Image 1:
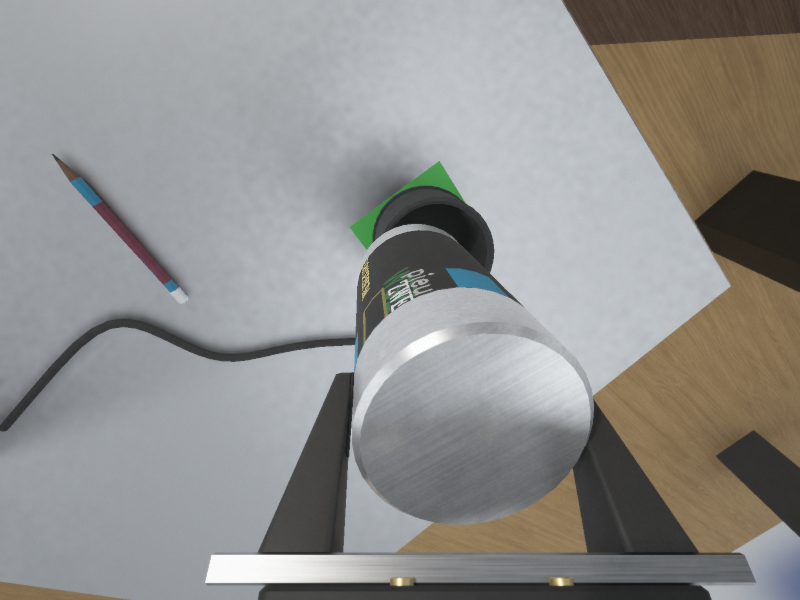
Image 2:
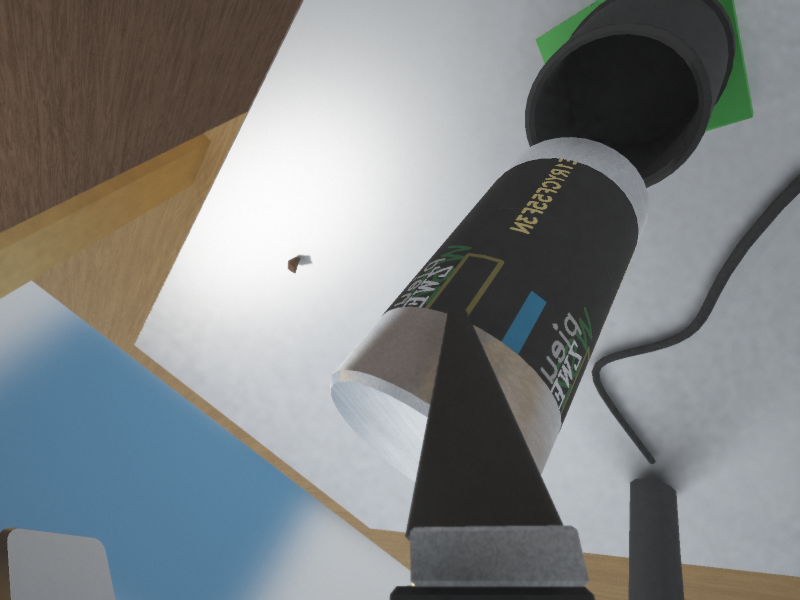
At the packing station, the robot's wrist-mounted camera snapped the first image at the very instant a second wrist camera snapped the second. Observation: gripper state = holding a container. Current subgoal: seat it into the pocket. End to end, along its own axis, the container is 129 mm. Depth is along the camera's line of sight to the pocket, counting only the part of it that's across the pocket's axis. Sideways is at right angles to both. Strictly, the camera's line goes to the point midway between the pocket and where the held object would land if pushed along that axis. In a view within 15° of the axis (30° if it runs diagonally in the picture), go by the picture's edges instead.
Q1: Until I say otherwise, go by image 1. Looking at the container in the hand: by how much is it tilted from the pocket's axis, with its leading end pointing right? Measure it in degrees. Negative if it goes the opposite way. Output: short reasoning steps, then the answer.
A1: Leading end at (414, 279)
50 mm back along its center line: (428, 315)
If it were straight, that would be at (427, 315)
The difference has a component of 0.4 px right
At about 2.28 px/mm, that's 0.4 / 2.28 = 0.2 mm
Its tail end leans asin(0.2 / 50) = 0° that way
Final answer: 0
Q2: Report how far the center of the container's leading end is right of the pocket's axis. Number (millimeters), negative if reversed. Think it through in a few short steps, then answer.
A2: Leading end at (414, 279), pocket at (436, 257)
Gap along the axis ≈ 40.6 mm
Pushed straight in, it lands at (406, 260)
Its miss has a component of 27.5 px left
Scale that way ≈ 1.54 px/mm
Offset = 27.5 / 1.54 = 17.9 mm
Final answer: -17.9
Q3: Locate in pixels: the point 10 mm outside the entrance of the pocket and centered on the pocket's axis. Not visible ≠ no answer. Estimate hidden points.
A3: (439, 261)
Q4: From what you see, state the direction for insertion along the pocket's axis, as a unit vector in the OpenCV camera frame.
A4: [-0.08, -0.36, 0.93]
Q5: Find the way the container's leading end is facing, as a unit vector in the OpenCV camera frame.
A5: [-0.09, -0.36, 0.93]
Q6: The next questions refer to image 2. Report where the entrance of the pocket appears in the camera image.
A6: (605, 121)
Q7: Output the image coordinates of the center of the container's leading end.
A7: (568, 204)
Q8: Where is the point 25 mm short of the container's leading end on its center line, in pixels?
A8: (548, 236)
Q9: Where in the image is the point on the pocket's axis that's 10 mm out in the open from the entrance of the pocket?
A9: (599, 131)
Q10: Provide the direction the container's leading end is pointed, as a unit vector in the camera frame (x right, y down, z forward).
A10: [0.55, -0.66, 0.51]
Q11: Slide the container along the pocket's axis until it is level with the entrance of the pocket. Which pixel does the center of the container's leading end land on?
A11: (595, 160)
